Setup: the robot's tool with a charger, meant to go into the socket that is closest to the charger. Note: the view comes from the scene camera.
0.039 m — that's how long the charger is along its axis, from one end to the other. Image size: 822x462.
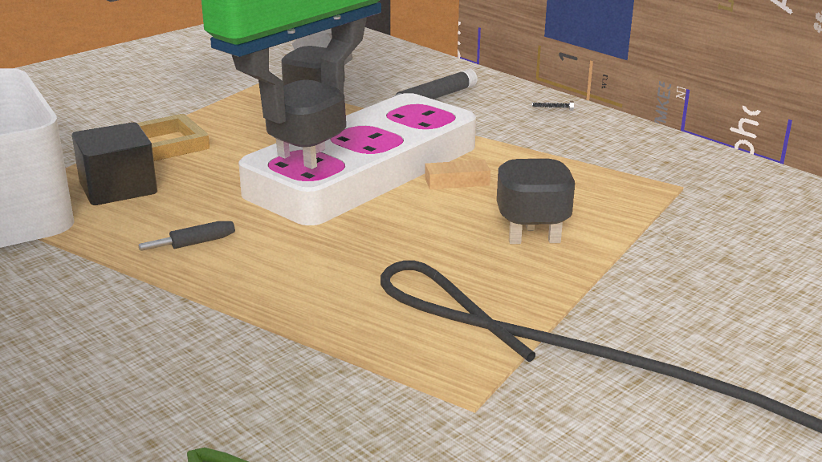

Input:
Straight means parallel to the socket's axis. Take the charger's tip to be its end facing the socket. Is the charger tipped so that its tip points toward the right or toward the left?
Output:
Its tip points toward the right.
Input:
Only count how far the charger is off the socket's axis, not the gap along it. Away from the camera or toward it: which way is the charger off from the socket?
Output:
toward
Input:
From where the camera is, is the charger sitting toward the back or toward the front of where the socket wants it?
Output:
front
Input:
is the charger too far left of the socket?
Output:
no
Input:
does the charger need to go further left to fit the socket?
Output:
yes
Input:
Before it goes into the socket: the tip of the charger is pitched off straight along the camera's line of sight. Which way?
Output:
Away from the lens
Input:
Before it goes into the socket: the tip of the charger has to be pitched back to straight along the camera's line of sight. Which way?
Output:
Toward the lens
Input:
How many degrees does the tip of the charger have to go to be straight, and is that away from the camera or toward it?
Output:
2°, toward the camera
